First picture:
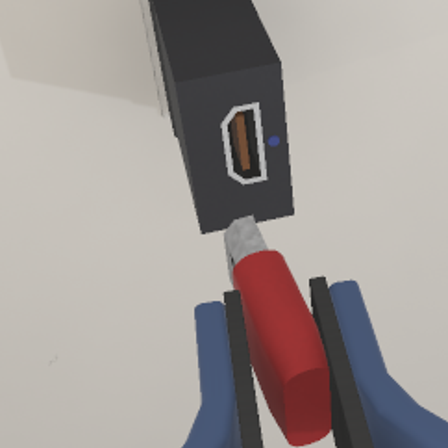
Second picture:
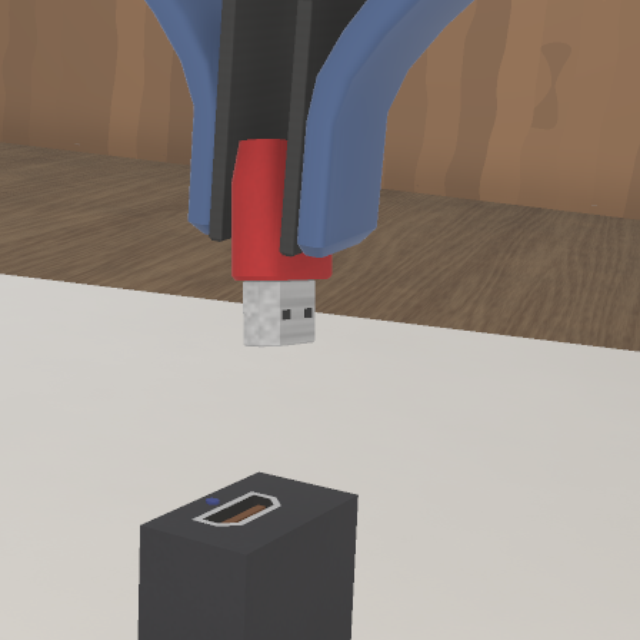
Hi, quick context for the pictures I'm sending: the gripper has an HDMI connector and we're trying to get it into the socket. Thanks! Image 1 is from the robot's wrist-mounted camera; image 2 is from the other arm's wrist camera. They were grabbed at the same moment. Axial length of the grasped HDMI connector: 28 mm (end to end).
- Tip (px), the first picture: (240, 251)
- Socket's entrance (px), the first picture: (244, 146)
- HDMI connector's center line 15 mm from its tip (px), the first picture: (274, 329)
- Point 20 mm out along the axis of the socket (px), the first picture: (269, 219)
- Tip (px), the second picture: (283, 344)
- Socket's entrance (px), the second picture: (242, 510)
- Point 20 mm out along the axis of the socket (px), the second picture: (246, 376)
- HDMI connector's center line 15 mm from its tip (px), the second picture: (283, 236)
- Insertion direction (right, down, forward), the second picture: [-0.01, 0.98, 0.18]
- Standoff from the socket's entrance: 26 mm
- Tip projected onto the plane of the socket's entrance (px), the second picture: (276, 518)
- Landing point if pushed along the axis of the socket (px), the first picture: (211, 153)
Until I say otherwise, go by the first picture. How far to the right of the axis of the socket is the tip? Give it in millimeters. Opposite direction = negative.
-6
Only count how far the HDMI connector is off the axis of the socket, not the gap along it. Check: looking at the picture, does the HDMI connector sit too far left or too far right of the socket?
Too far left
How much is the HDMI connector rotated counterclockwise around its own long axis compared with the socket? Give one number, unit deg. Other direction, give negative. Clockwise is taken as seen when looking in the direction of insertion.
0.0
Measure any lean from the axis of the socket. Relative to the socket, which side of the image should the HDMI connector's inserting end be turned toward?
Right
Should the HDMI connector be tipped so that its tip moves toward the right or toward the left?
Its tip should move toward the right.
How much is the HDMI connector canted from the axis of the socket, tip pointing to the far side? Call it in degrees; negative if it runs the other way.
-6.6
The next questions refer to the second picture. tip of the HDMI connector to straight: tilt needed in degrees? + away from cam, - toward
+8.0°
